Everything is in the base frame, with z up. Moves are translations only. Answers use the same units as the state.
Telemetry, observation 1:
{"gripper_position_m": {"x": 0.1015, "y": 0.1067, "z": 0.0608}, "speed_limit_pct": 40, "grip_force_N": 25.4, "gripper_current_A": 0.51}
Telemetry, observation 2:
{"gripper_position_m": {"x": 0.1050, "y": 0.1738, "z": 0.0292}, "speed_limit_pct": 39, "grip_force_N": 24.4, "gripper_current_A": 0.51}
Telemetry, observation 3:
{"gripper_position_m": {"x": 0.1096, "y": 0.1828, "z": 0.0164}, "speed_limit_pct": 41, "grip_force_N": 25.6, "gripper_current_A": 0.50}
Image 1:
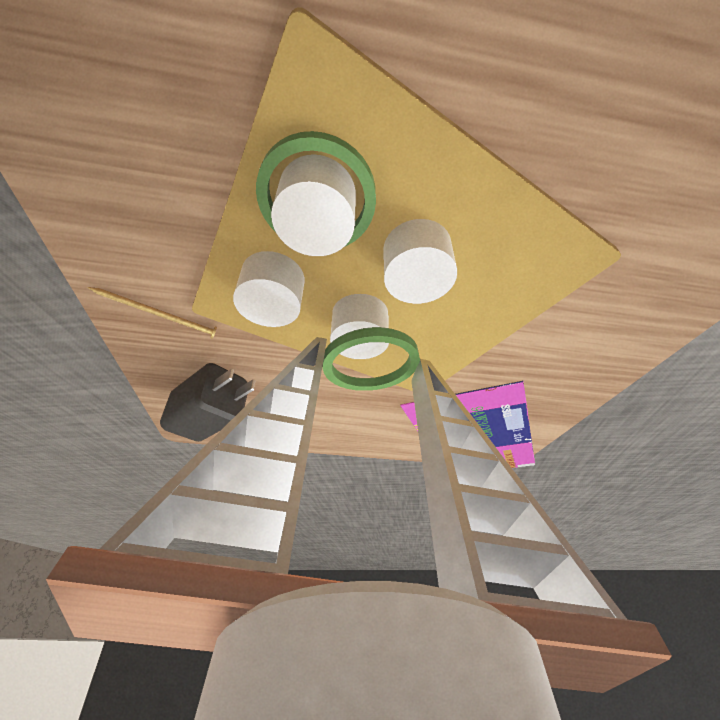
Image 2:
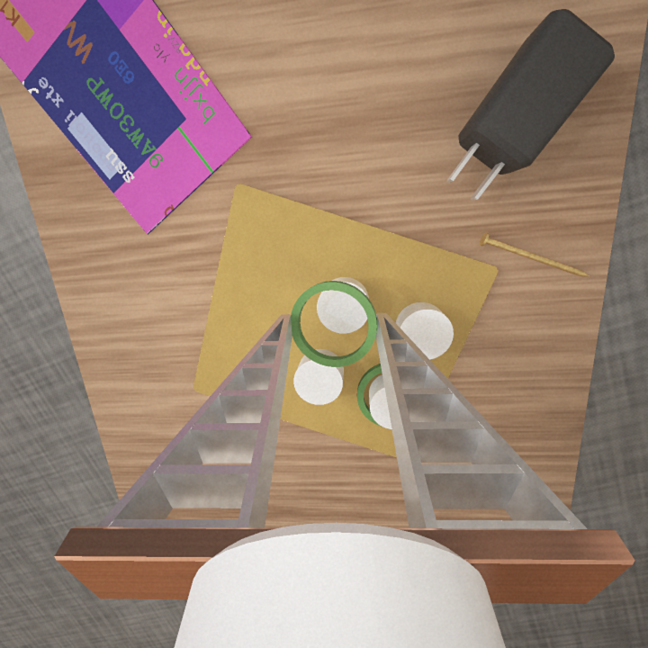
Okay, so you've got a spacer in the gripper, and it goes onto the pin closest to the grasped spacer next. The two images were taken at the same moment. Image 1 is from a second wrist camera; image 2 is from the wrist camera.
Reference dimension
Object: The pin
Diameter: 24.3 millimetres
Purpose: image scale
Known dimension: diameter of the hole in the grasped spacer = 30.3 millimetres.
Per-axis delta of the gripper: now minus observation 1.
{"x": 0.0081, "y": 0.0761, "z": -0.0444}
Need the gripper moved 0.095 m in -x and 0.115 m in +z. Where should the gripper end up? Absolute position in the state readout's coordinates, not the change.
{"x": 0.0146, "y": 0.1828, "z": 0.1314}
